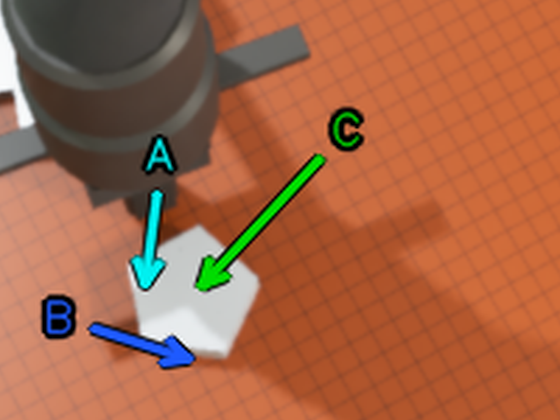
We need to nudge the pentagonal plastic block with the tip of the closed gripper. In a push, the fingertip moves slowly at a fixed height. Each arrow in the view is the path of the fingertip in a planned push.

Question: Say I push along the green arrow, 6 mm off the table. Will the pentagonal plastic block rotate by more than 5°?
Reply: No
